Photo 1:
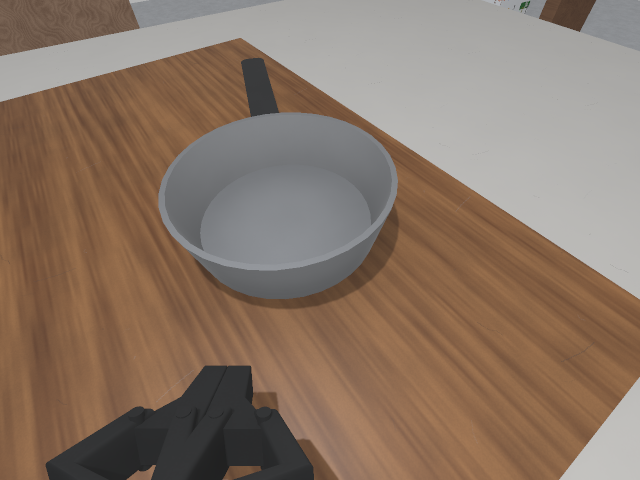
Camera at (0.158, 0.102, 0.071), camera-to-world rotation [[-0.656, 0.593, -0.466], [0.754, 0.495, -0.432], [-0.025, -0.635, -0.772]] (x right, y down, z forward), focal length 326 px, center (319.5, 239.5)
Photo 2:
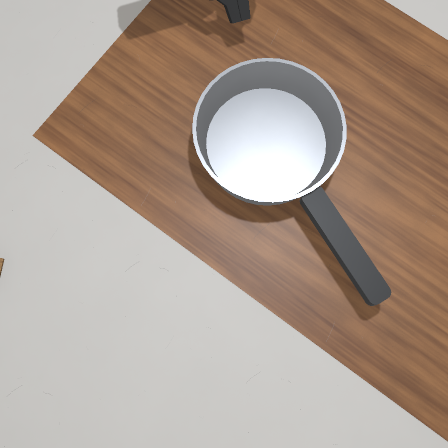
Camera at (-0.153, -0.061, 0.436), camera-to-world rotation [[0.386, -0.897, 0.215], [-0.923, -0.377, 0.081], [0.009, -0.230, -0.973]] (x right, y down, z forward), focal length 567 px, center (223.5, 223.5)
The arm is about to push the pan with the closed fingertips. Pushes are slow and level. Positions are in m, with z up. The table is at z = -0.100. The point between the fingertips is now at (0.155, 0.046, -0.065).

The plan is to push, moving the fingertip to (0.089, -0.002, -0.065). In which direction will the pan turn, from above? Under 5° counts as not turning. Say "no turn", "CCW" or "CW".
no turn
